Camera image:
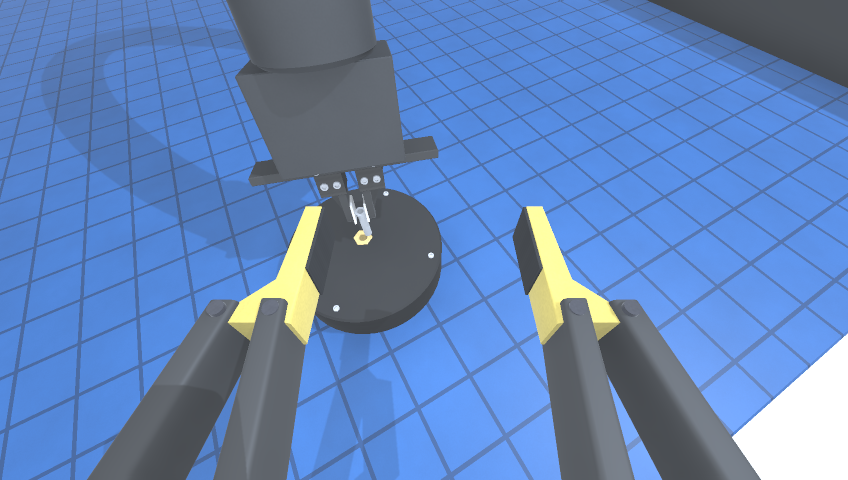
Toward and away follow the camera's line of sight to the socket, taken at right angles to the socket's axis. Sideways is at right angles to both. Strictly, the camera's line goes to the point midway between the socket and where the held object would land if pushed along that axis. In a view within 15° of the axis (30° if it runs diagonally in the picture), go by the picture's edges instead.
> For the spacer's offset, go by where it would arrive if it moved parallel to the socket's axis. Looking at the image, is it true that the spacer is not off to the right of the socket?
No
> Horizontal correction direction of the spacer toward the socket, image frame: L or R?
L
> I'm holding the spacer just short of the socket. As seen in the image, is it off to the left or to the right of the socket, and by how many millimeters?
To the right, 5.1 mm
